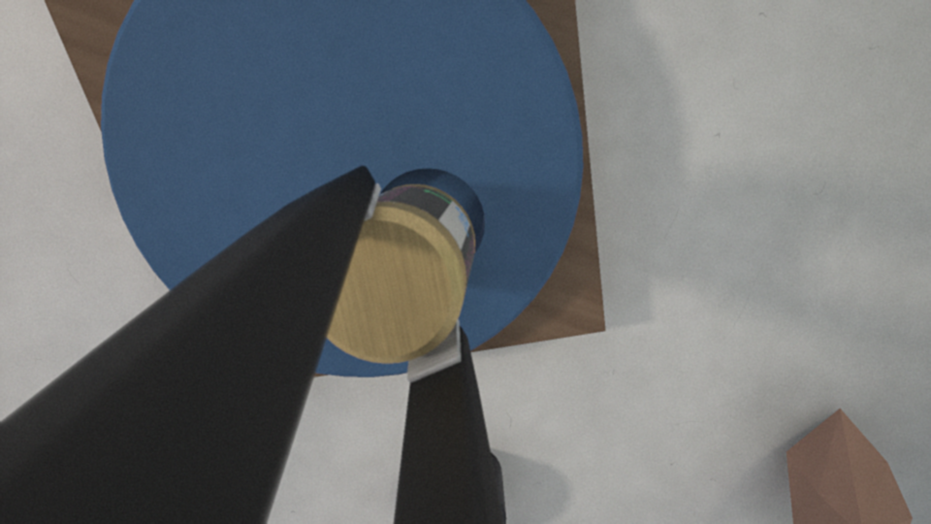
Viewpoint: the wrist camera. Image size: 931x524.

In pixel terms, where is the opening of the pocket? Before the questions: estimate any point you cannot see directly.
[428, 223]
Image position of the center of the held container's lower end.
[417, 241]
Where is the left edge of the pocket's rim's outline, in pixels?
[372, 213]
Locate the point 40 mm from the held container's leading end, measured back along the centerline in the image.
[383, 286]
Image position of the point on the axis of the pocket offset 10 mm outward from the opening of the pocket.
[426, 237]
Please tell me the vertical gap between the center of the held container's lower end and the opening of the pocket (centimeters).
1.05 cm
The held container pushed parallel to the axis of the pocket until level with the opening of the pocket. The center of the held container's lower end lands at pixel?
[420, 227]
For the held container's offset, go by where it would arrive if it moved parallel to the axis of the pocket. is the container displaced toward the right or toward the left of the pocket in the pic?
toward the left
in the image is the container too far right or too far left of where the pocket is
too far left
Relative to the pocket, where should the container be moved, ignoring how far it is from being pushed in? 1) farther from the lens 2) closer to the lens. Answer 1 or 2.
2
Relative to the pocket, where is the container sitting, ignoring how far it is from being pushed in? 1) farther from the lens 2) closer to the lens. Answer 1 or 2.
1
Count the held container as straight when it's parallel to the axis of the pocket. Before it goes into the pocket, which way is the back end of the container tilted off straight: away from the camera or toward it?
The back end is tilted 8° toward the camera.
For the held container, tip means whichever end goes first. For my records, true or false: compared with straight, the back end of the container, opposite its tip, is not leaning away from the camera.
True
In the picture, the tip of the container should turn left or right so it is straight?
left
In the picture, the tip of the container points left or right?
right
